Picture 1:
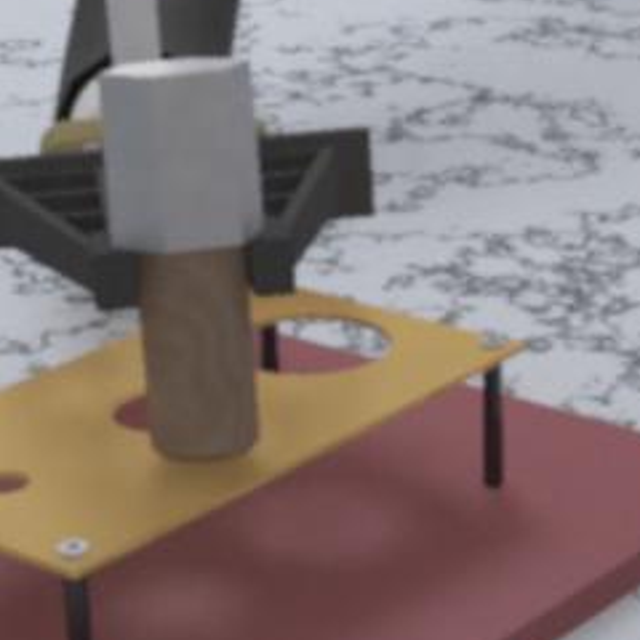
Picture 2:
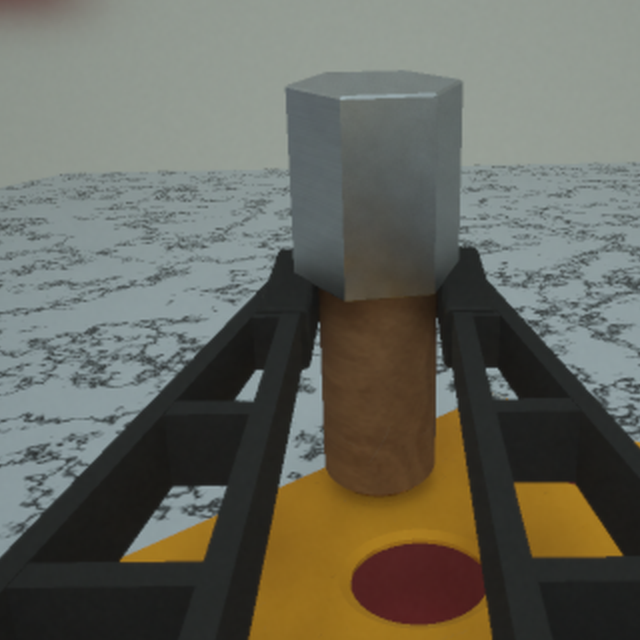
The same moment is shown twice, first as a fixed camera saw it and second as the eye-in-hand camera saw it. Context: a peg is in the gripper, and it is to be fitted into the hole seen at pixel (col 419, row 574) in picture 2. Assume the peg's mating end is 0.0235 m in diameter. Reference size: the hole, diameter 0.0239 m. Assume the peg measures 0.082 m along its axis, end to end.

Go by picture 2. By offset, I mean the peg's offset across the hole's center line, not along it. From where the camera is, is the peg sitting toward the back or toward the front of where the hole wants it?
back

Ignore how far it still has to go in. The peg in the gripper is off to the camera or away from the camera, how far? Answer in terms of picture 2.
Away from the camera, 33 mm.

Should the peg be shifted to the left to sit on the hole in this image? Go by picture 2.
No

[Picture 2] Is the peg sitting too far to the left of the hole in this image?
Yes

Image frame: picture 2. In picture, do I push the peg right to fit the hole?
Yes

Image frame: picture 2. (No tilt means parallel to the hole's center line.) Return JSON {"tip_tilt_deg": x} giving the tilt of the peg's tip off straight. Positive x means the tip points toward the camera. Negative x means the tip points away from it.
{"tip_tilt_deg": -9}

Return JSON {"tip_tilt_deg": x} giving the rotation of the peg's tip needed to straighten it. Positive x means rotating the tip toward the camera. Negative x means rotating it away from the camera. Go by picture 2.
{"tip_tilt_deg": 9}
